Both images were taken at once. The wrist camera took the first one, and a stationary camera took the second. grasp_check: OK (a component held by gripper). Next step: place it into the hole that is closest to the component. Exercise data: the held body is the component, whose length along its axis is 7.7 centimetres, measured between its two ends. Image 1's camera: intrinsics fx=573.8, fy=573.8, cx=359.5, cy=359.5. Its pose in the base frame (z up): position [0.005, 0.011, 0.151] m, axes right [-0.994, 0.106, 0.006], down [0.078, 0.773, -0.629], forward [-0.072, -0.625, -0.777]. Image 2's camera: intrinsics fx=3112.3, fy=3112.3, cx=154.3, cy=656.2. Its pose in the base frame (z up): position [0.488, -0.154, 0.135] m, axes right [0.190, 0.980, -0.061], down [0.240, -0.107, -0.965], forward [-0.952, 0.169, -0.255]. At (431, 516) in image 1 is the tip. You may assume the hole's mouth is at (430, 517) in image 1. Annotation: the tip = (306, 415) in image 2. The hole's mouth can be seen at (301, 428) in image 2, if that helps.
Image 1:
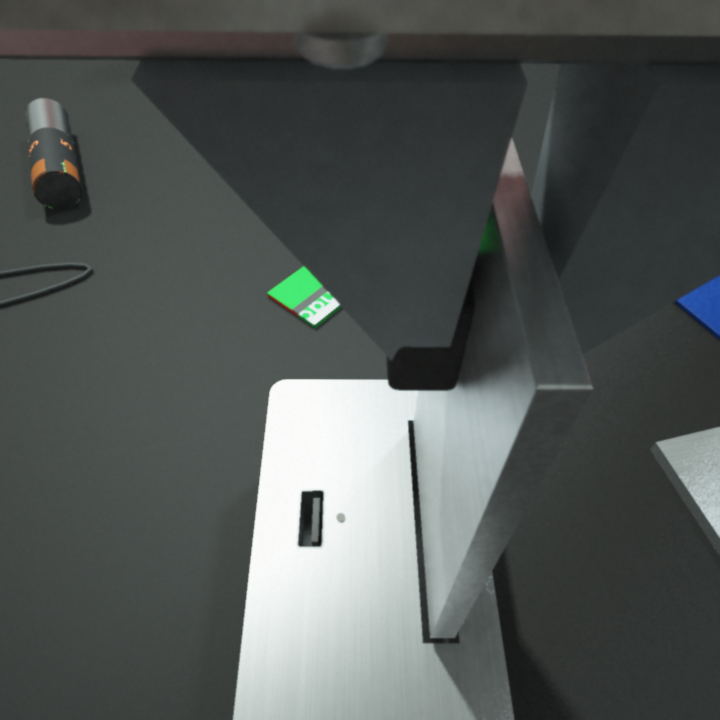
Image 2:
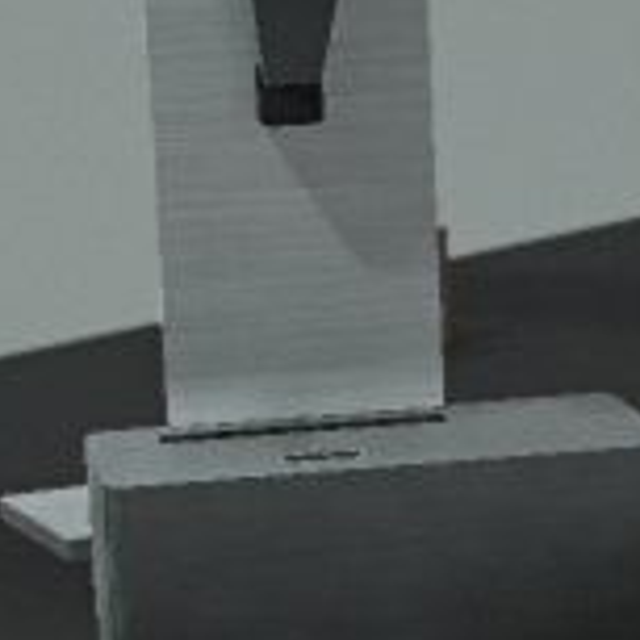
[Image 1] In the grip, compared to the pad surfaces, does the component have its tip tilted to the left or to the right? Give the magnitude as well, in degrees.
0°
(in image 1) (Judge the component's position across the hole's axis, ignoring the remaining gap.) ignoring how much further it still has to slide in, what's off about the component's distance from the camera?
it's too close
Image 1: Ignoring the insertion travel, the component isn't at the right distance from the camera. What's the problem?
It's too close to the camera.
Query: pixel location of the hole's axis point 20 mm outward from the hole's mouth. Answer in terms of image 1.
(441, 471)
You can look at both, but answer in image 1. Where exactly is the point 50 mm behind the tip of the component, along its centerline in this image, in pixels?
(470, 366)
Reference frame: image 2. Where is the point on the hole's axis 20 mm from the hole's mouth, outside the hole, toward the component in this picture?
(295, 310)
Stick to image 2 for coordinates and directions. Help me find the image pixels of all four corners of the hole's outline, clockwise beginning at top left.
(156, 436), (440, 414), (448, 421), (160, 443)
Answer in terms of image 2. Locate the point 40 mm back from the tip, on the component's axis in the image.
(294, 176)
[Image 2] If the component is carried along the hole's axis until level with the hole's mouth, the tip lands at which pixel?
(306, 428)
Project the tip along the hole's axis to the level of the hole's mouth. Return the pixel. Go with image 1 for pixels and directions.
(430, 521)
